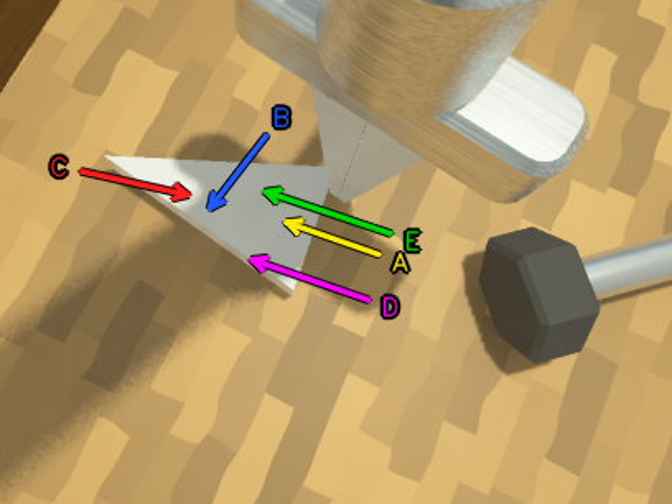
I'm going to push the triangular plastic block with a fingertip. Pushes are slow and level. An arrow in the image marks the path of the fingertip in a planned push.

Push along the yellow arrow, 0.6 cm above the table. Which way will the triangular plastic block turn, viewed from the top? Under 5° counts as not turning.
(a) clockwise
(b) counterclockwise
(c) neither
c
